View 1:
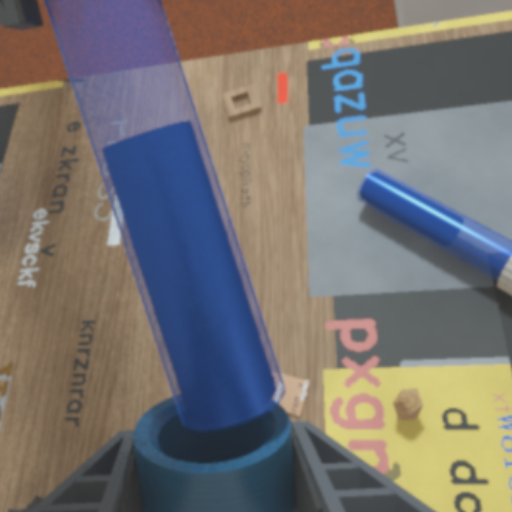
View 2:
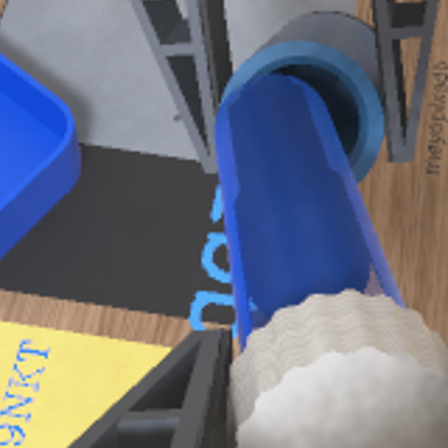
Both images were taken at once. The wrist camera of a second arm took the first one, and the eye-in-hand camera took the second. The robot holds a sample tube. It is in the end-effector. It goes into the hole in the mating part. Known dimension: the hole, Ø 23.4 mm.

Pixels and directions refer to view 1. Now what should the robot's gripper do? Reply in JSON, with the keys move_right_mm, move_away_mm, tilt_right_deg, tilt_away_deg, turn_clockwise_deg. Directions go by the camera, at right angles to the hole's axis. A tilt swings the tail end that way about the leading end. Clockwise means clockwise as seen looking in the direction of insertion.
{"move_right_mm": -5.2, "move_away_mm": 0.2, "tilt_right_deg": 12, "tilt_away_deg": -10, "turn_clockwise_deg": 0}
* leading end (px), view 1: (234, 408)
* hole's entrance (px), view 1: (211, 425)
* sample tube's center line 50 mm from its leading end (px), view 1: (161, 181)
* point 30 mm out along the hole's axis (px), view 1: (198, 290)
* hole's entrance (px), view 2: (300, 123)
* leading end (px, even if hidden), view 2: (272, 128)
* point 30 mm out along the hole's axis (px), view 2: (279, 158)
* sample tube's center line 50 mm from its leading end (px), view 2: (299, 238)
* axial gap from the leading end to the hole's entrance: 4 mm
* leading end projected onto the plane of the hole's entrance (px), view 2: (274, 124)
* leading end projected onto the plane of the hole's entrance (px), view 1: (236, 423)
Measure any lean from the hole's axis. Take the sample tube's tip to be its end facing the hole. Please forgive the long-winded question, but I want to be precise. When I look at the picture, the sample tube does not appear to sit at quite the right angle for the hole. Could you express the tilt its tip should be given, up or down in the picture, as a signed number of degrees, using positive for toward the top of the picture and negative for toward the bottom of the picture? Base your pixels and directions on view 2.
-8°
